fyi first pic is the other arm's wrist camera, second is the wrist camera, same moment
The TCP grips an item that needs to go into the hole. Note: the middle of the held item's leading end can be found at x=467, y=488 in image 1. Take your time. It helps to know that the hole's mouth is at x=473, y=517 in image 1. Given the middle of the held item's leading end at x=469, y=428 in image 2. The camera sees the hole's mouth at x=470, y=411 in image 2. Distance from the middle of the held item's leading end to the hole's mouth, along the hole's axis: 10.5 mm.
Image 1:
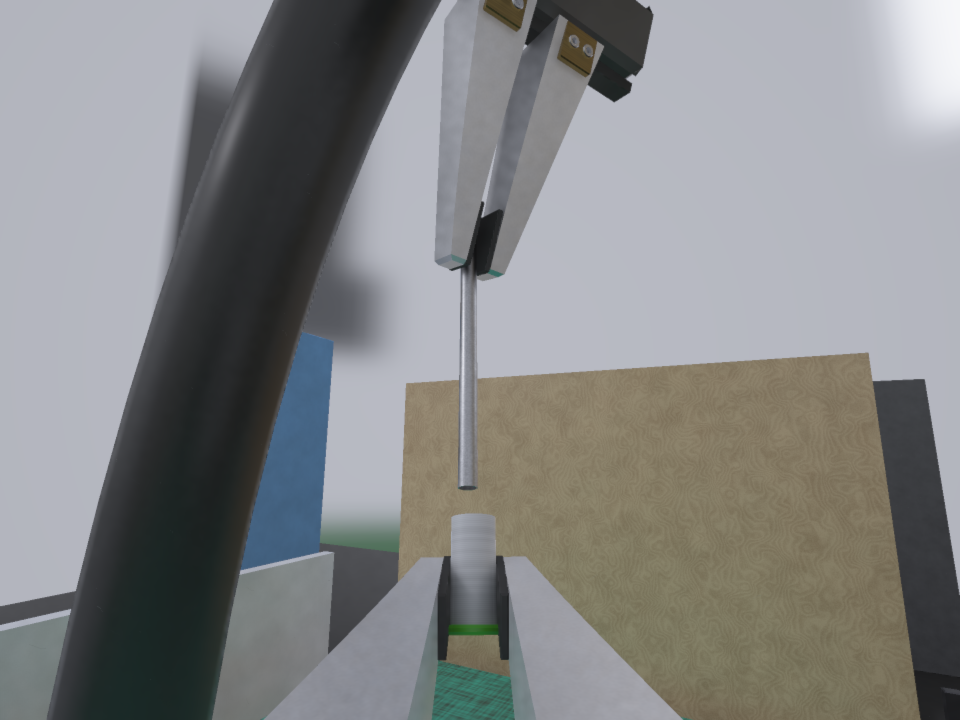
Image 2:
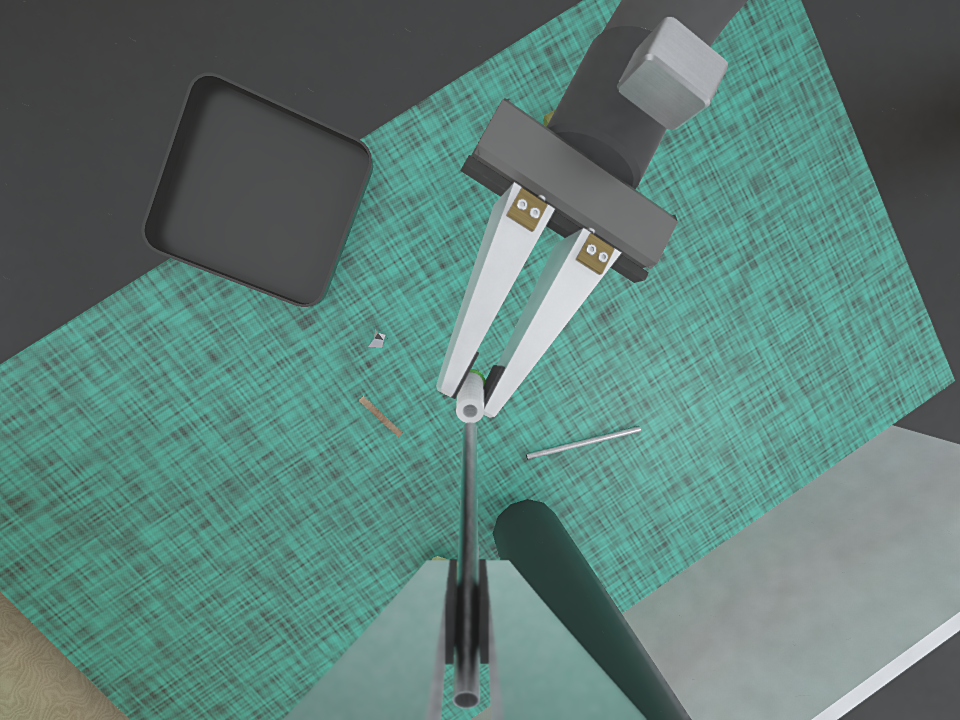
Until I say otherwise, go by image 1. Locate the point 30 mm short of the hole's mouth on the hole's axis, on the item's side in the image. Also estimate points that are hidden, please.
x=473, y=431
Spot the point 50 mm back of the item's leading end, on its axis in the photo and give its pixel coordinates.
x=468, y=360
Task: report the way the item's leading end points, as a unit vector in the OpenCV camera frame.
[0.01, 0.88, -0.47]
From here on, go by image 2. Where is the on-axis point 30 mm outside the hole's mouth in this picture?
x=469, y=444
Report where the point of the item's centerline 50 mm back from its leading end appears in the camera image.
x=469, y=494
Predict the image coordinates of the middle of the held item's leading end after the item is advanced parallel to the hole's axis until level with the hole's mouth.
x=470, y=417
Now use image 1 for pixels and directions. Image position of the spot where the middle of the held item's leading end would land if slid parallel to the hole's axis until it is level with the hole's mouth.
x=467, y=519
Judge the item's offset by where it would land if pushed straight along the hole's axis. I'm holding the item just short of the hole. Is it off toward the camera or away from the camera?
It's off away from the camera.
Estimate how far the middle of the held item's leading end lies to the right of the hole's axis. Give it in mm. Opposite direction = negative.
-1.9
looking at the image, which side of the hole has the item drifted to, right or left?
left
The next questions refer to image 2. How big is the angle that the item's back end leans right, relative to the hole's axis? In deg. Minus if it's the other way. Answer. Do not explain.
0
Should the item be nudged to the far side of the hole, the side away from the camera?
No
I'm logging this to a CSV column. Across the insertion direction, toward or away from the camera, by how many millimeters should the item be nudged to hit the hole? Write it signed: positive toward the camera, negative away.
3.7
